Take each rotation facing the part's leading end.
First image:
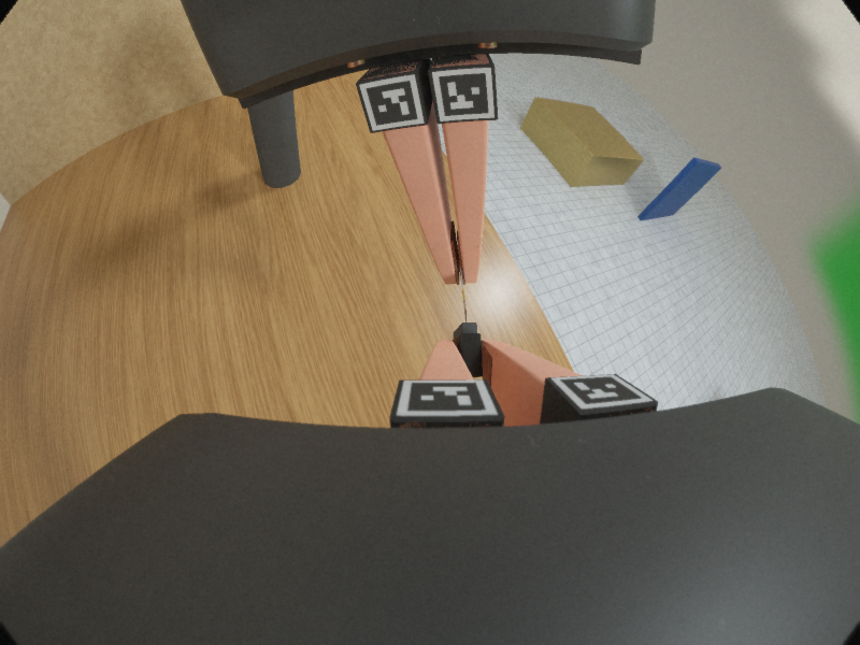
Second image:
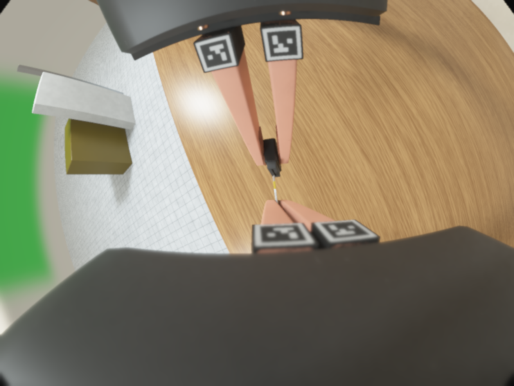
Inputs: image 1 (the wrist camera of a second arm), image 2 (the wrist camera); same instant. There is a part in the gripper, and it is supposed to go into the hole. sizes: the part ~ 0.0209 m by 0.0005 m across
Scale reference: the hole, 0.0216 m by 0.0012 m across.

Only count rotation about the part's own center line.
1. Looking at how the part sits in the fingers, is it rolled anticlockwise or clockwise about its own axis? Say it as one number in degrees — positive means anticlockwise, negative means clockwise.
-2.6
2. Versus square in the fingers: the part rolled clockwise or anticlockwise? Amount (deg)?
2.6° clockwise
